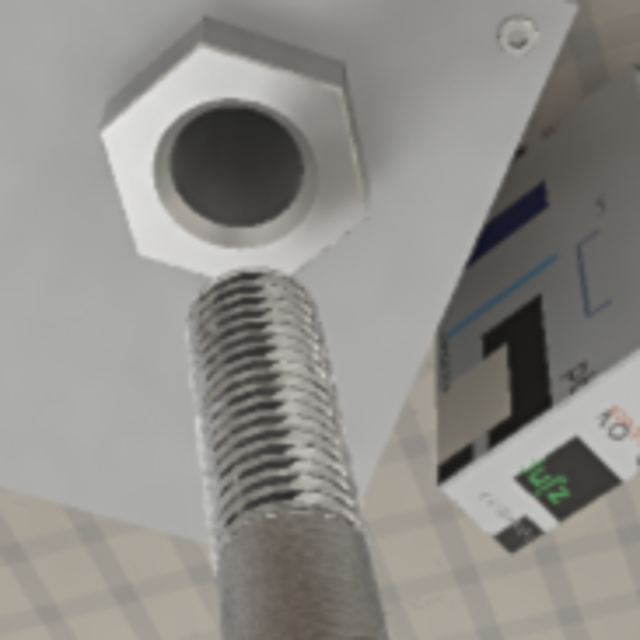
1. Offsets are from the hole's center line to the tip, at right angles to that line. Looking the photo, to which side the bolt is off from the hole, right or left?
Right
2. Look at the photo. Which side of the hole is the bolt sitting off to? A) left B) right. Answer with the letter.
B
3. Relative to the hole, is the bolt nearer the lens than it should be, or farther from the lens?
Farther
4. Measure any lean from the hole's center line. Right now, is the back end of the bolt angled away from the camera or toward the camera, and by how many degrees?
Toward the camera, 2 degrees
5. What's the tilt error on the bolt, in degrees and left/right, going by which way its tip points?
9° left
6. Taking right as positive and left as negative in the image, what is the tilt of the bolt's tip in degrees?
-9°
